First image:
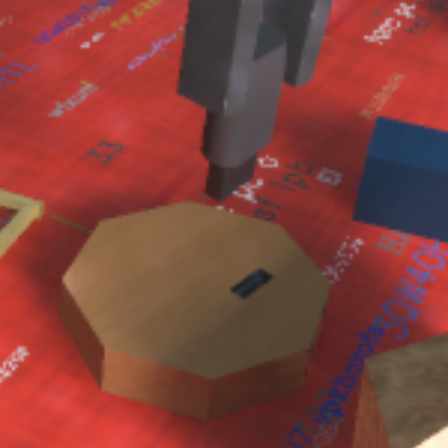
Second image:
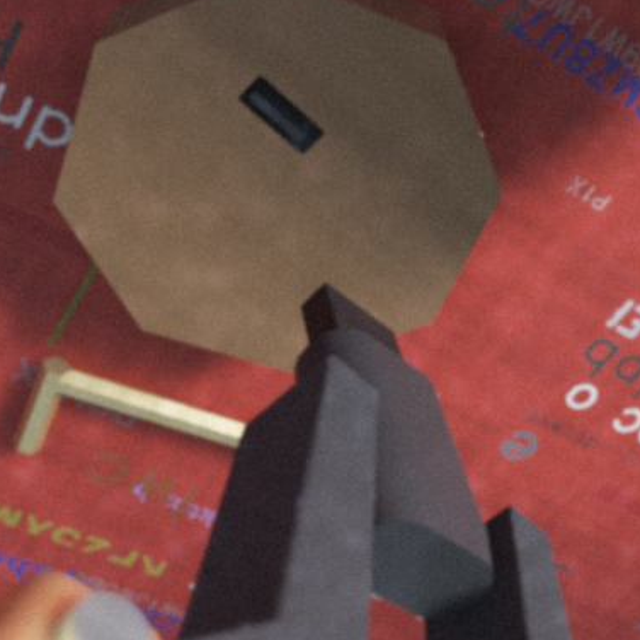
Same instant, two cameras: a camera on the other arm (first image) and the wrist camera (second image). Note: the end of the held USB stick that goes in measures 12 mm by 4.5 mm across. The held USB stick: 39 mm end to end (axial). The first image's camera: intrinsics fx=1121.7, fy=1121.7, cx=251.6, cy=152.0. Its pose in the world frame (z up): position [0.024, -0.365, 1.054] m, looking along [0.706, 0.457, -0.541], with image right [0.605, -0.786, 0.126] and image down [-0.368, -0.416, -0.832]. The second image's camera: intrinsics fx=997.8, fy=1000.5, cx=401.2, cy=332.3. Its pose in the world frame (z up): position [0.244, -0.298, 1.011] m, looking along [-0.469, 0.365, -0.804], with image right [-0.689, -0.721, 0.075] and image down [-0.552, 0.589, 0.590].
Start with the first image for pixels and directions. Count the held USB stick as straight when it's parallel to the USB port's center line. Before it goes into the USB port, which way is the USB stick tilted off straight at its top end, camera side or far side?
Camera side
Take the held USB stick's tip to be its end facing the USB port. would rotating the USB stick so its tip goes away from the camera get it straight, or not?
no
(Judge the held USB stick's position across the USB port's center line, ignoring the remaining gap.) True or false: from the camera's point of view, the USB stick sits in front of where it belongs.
True
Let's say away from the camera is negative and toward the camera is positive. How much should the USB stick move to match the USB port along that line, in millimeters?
-10 mm
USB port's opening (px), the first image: (252, 283)
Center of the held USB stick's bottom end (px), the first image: (229, 186)
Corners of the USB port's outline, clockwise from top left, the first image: (228, 290), (259, 267), (275, 276), (244, 299)
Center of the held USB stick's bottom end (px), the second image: (348, 319)
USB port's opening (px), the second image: (281, 115)
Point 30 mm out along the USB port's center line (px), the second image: (276, 223)
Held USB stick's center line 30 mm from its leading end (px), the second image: (398, 498)
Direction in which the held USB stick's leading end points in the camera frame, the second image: [-0.20, -0.58, 0.79]
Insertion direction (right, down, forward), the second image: [-0.07, -0.59, 0.80]
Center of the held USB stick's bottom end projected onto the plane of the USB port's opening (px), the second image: (340, 183)
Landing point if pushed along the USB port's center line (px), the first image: (212, 305)
